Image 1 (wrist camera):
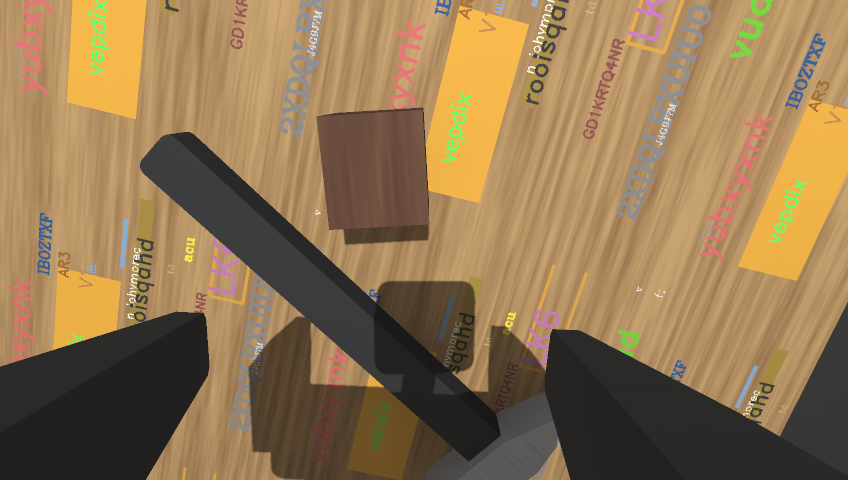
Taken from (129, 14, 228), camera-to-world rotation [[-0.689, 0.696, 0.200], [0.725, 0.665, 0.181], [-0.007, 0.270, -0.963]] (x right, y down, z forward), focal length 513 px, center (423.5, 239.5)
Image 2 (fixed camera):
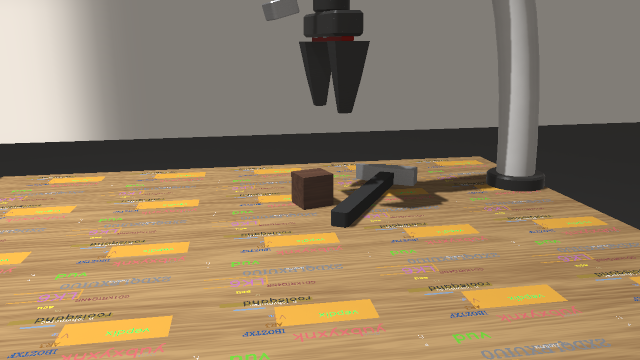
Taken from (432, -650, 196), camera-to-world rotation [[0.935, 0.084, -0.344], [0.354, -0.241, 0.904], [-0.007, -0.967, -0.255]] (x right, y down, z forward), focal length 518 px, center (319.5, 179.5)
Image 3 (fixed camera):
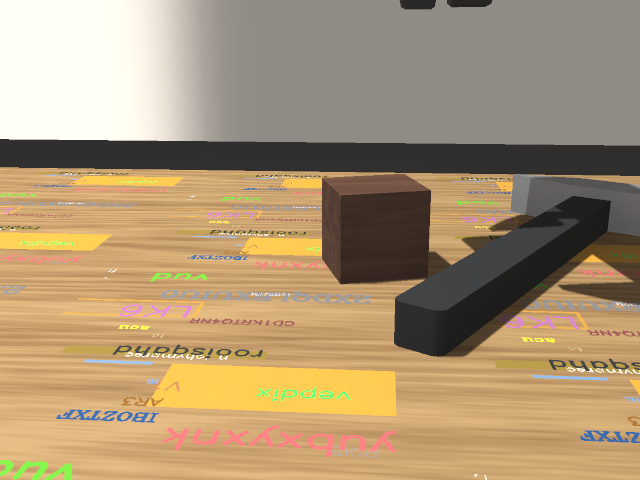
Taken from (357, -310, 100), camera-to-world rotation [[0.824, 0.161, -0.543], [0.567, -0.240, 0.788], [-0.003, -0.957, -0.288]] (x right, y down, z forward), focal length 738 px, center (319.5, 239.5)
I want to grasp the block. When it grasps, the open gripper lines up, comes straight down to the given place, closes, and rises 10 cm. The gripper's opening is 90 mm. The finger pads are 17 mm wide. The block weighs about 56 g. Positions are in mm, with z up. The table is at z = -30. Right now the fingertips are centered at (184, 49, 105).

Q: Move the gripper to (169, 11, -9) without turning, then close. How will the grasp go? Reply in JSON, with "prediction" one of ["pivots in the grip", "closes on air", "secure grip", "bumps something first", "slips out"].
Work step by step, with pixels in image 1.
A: Open fingertips: (263, 153) and (460, 163)
Their height above the table: 21 mm
Way in: clear.
The fingers overlap it by 25 mm from their tips.
Width at the pads: 42 mm
Once gripped, the pads press on it head-on.
Weight: about 56 g
Center of mass: (379, 164), 2 mm horizontally from the middle of where it's gripped
The pads can hold that.
Answer: {"prediction": "secure grip"}

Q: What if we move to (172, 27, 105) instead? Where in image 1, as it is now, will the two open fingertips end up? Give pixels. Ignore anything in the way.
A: (167, 253) and (524, 270)

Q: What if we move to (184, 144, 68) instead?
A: (456, 459) and (701, 470)
